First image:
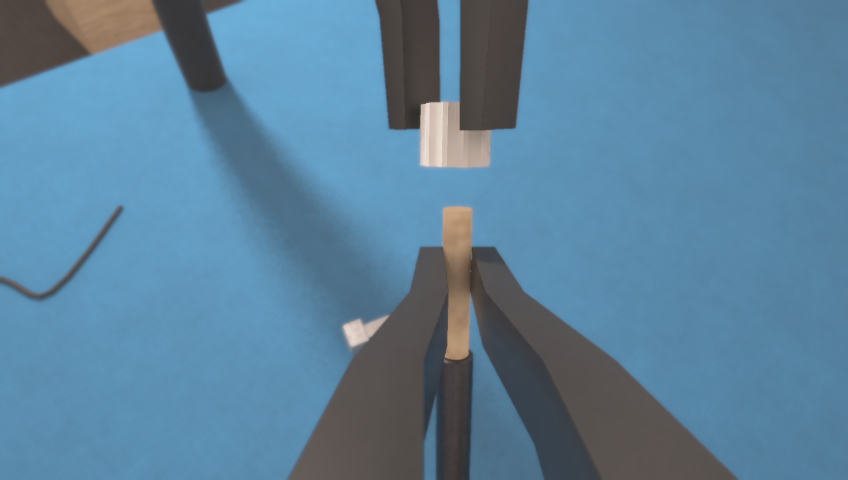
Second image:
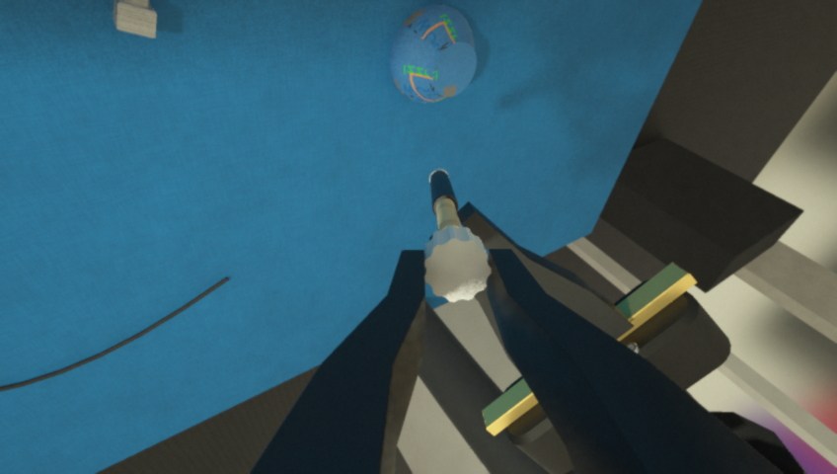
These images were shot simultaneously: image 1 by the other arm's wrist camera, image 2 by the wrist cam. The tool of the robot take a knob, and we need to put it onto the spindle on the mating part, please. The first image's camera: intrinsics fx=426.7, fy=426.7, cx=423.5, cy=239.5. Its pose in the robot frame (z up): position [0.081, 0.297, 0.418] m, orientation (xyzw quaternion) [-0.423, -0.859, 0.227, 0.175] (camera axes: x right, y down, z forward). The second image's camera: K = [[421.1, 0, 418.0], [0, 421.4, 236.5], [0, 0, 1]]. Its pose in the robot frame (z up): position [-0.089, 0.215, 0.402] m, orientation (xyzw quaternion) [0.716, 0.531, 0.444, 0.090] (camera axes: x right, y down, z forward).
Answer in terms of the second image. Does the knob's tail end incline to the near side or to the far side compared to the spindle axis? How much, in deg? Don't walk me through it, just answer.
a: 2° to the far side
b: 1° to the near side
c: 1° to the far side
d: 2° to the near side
d

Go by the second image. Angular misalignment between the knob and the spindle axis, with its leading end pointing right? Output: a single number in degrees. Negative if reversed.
0

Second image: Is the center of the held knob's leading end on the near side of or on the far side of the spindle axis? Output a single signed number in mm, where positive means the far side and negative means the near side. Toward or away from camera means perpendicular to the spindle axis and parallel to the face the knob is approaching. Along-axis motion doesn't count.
1.7

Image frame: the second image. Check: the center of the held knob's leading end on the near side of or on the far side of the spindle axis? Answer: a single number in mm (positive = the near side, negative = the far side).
-1.7
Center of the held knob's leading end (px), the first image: (454,165)
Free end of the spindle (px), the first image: (457,209)
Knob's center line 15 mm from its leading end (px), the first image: (455,105)
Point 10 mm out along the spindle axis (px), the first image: (458,172)
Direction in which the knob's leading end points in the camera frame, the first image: [-0.01, 0.98, 0.22]
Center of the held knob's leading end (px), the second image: (454,254)
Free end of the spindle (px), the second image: (451,237)
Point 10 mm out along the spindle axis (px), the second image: (453,246)
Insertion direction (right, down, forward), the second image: [0.01, -0.29, 0.96]
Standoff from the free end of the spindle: 11.8 mm
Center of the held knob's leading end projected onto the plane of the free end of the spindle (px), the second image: (451,242)
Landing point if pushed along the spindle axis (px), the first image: (453,209)

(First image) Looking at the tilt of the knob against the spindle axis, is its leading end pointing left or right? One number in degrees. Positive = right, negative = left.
-1

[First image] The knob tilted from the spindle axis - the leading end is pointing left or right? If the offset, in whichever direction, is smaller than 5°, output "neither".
neither

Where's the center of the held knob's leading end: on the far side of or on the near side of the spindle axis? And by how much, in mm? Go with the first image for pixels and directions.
Near side, 1.4 mm

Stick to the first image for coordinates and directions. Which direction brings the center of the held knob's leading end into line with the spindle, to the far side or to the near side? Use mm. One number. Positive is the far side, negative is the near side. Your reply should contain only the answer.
1.4

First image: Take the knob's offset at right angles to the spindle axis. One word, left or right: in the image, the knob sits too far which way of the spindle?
left

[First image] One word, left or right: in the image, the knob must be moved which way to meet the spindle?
right
